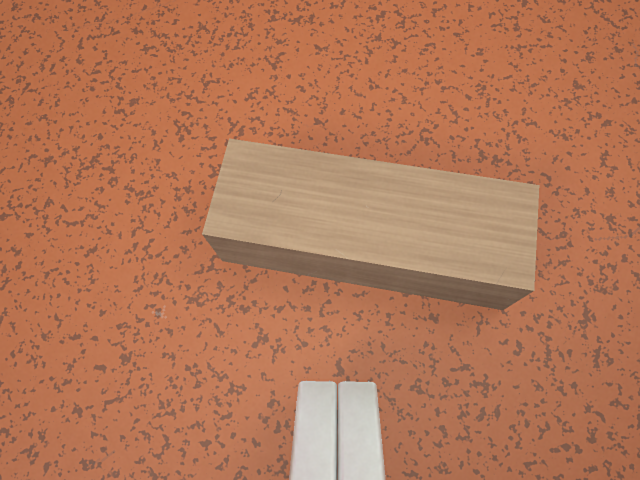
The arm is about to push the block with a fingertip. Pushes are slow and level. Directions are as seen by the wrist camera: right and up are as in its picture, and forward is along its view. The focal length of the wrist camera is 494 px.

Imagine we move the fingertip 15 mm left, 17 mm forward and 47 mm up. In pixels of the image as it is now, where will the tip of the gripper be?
(281, 221)

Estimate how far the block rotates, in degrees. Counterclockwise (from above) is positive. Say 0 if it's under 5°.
-26

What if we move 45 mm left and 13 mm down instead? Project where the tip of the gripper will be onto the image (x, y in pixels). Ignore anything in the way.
(154, 463)
